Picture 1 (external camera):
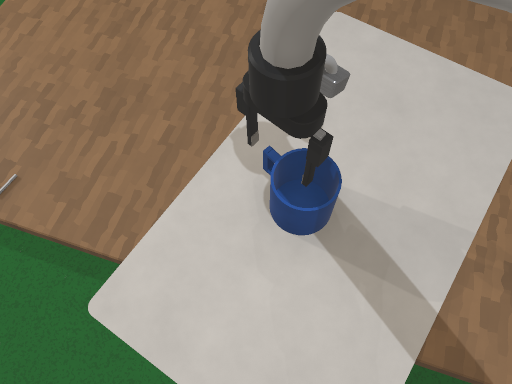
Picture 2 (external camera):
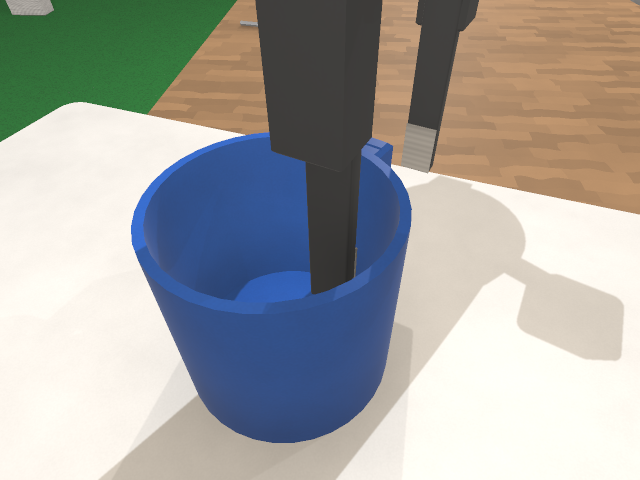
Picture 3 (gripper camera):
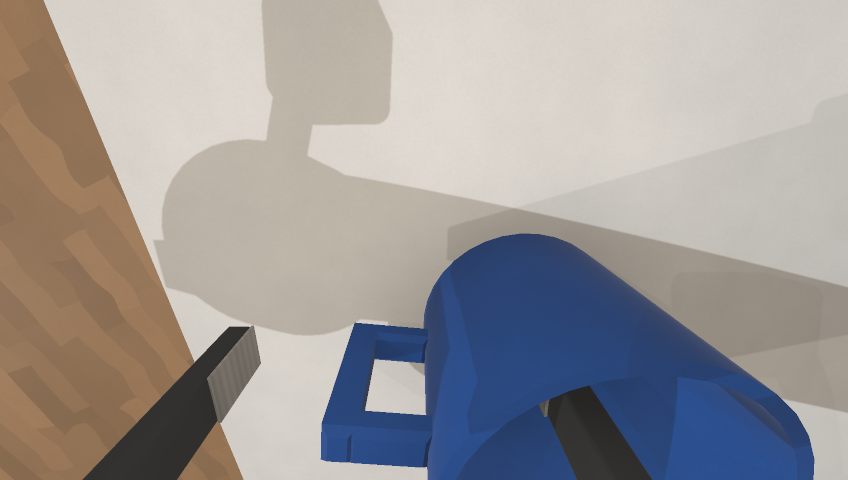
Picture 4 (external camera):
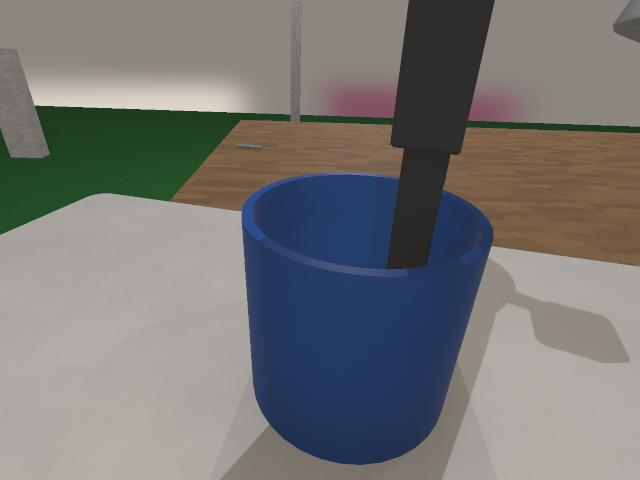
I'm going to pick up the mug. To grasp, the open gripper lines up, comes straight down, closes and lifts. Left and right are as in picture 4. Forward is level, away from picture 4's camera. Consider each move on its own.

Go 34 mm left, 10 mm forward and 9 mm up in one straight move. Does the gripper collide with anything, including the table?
No

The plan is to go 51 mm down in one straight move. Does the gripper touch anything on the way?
Yes.

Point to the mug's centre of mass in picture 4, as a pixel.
[358, 305]

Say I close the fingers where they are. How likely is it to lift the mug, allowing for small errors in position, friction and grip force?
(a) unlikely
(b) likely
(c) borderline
b

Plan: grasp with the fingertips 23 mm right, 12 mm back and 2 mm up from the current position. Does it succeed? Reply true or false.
false

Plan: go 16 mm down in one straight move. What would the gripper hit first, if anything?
Nothing

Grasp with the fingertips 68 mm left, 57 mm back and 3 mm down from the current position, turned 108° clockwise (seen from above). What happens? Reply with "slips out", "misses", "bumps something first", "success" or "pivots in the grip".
bumps something first

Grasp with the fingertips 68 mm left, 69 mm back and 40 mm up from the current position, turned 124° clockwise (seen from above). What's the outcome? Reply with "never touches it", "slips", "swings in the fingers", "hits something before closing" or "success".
slips

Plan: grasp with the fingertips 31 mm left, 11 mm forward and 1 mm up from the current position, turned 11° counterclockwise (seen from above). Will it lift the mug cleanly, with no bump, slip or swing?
Yes.

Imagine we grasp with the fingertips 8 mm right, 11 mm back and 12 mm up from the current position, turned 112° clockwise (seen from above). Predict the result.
It's held firmly, and lifts cleanly.
